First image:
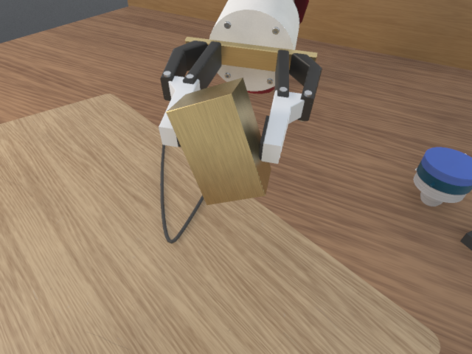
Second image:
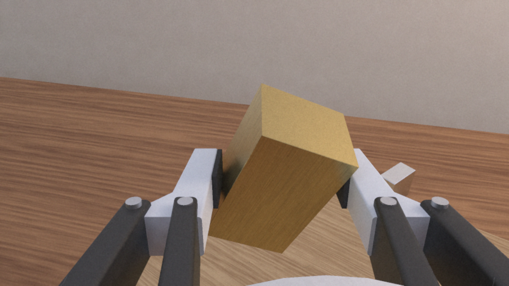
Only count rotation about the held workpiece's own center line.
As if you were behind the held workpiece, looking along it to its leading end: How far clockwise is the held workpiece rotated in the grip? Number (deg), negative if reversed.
23.3

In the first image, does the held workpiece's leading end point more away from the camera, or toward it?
Toward
